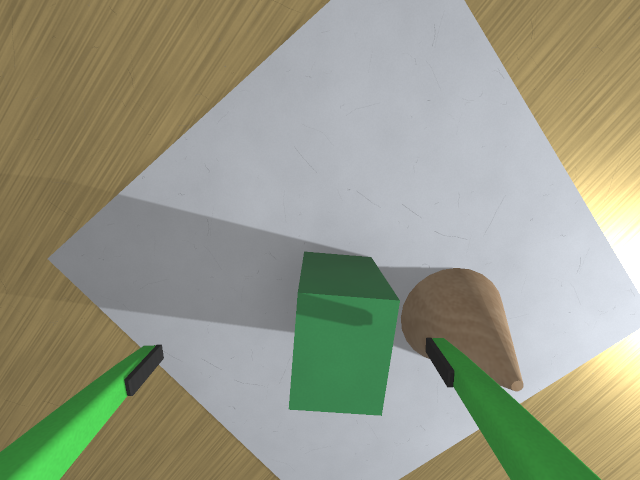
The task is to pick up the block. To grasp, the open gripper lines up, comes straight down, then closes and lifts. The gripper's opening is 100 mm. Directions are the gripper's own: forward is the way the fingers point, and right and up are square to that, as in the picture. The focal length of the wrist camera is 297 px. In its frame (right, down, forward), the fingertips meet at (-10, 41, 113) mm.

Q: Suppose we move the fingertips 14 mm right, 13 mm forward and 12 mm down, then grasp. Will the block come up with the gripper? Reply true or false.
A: true

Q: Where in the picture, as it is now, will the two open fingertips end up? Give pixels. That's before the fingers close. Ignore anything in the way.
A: (215, 357) and (446, 351)

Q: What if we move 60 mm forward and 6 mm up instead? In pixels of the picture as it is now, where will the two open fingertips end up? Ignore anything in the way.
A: (214, 281) and (388, 276)

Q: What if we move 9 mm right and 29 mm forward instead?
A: (213, 315) and (422, 310)

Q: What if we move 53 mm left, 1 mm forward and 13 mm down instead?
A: (34, 381) and (288, 375)

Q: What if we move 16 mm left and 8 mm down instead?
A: (125, 370) and (383, 363)

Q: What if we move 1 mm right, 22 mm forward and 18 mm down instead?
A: (195, 357) and (408, 352)

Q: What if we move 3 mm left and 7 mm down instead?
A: (157, 366) and (416, 359)

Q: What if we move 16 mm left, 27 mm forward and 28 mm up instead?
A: (149, 261) and (372, 255)
